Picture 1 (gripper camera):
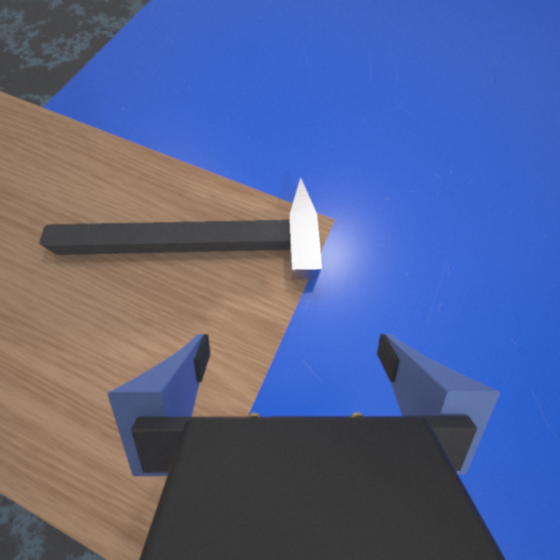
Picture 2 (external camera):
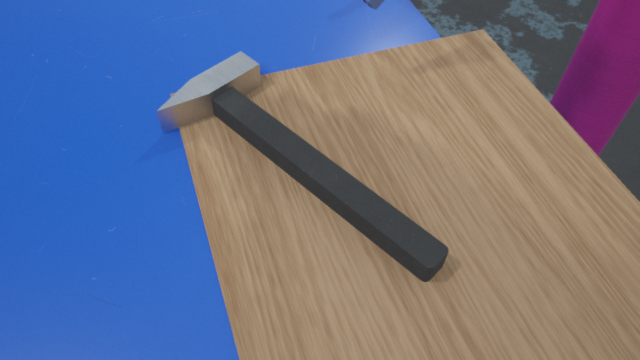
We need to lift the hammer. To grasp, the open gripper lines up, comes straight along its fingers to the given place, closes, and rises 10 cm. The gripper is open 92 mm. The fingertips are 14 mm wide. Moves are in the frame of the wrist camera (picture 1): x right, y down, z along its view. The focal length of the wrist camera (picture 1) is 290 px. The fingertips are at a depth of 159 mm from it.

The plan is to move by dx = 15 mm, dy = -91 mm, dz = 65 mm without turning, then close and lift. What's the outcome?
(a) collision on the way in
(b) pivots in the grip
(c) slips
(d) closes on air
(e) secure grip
d

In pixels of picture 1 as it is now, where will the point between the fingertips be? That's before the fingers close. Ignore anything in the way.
[309, 206]

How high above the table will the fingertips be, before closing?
45 mm
